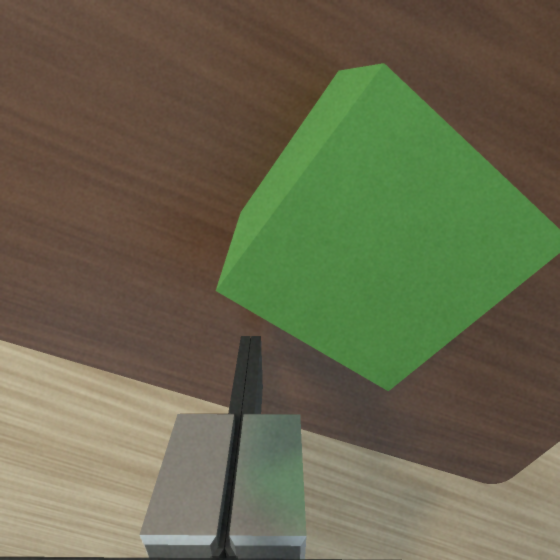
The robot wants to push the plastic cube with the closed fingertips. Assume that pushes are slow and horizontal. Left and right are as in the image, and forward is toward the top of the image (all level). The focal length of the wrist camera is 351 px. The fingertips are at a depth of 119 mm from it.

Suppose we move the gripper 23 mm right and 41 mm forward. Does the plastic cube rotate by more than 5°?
No.

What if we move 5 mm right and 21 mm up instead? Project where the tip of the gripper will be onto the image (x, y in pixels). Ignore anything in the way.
(265, 412)
